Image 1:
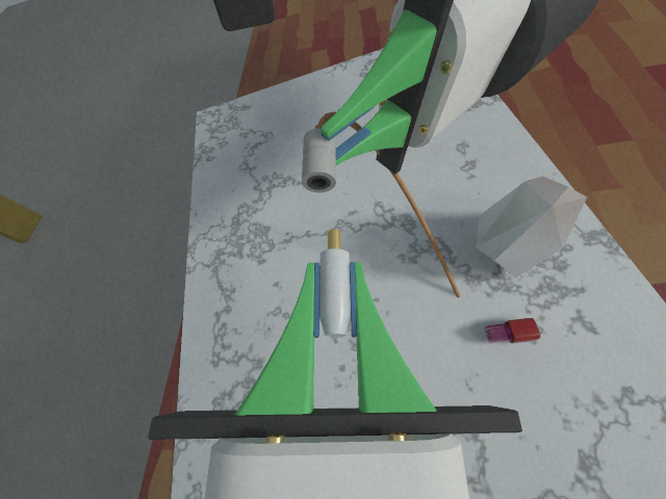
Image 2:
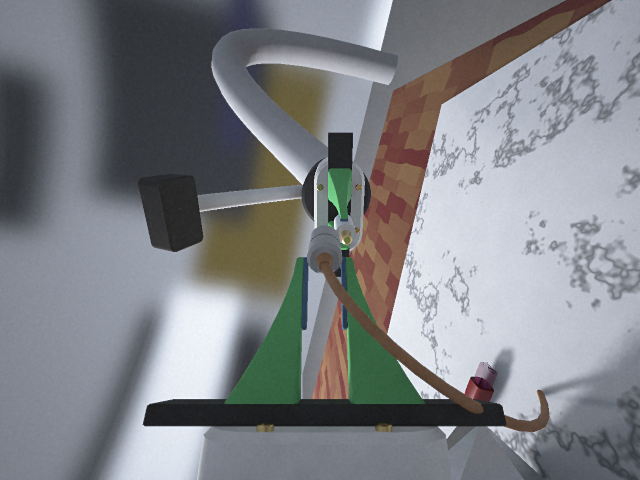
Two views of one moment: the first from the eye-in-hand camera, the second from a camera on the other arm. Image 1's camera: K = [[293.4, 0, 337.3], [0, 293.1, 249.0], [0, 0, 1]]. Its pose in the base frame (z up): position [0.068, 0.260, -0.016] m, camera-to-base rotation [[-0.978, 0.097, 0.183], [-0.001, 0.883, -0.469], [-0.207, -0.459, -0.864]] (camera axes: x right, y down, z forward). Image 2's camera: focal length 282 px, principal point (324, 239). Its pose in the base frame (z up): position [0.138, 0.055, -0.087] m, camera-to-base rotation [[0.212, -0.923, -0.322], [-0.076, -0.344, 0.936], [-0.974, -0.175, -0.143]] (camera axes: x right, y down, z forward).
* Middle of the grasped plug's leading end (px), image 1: (334, 230)
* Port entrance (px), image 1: (318, 182)
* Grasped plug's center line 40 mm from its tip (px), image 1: (335, 326)
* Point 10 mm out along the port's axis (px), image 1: (318, 203)
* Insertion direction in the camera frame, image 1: [-0.02, -0.92, 0.40]
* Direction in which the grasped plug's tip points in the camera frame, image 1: [-0.02, -0.92, 0.40]
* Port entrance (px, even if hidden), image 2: (324, 239)
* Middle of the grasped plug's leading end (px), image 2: (347, 240)
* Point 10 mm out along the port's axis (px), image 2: (324, 233)
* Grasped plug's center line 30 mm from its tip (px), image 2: (343, 224)
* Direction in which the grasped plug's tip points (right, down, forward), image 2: [0.00, 0.33, -0.94]
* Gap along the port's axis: 16.0 mm
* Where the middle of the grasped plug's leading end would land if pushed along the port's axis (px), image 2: (349, 251)
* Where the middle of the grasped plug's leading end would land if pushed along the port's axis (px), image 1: (333, 199)
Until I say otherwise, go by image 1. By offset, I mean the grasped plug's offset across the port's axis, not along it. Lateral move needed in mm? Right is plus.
-6.4 mm
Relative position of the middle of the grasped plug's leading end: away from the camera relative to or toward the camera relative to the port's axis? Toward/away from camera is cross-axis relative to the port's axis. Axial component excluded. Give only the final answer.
Away
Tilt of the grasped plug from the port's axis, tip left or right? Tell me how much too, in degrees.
0.0 deg
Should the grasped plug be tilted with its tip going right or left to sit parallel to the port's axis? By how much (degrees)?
0.0 deg
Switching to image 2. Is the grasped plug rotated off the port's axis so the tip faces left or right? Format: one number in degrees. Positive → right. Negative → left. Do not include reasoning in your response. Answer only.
0.0
